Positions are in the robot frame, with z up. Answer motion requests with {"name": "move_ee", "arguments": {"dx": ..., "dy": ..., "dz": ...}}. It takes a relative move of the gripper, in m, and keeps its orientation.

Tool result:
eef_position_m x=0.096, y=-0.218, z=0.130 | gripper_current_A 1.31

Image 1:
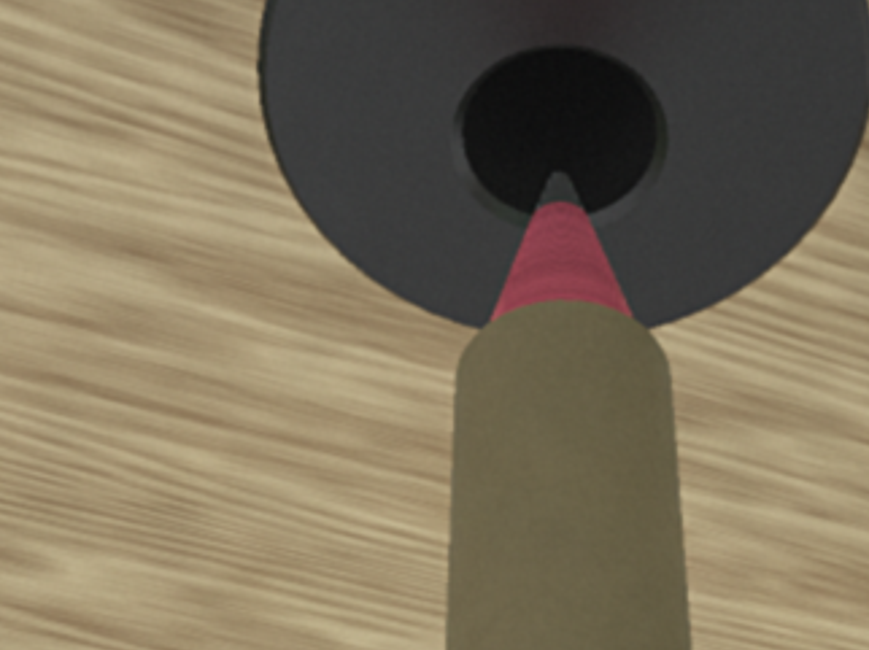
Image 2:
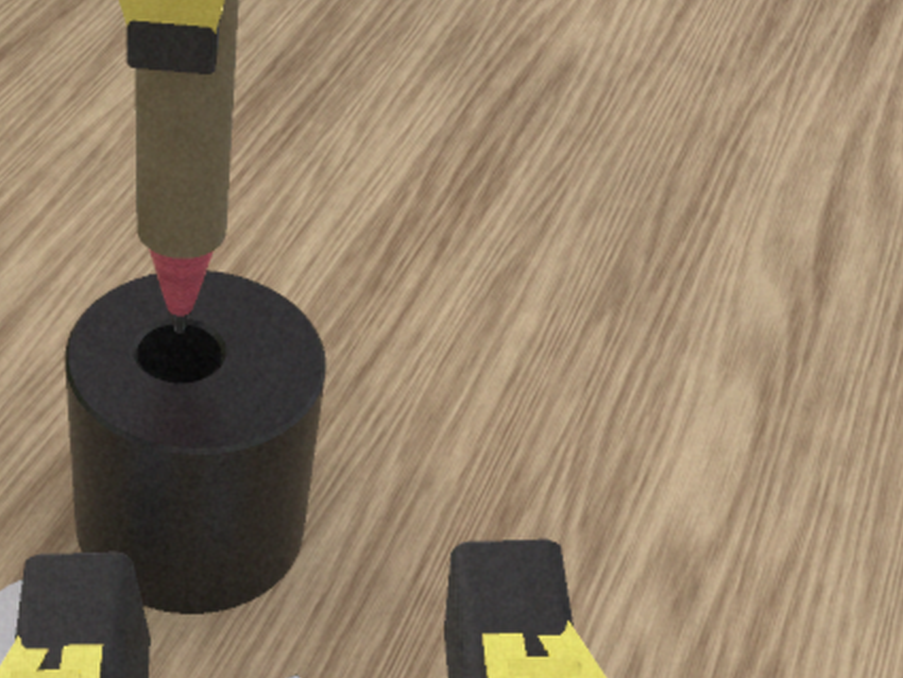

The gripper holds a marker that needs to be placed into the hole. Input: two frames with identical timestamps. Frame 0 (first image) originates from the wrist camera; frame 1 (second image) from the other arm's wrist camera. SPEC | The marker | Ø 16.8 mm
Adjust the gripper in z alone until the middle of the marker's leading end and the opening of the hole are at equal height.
{"name": "move_ee", "arguments": {"dx": 0.000, "dy": 0.000, "dz": -0.005}}
